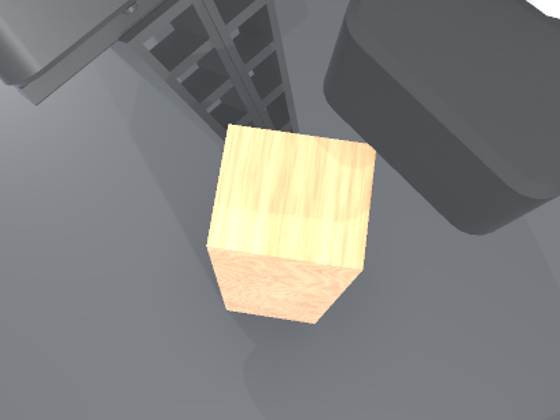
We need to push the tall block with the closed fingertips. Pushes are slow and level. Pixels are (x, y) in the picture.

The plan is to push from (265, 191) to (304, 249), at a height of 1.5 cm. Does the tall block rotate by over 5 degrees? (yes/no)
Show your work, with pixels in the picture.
In the picture, it goes mostly down.
The center of mass is at (282, 248). Projected to the push's height, it's at (277, 271).
The push's line passes right of the center of mass.
Pushing down, right of the center of mass, turns it clockwise.
Answer: yes
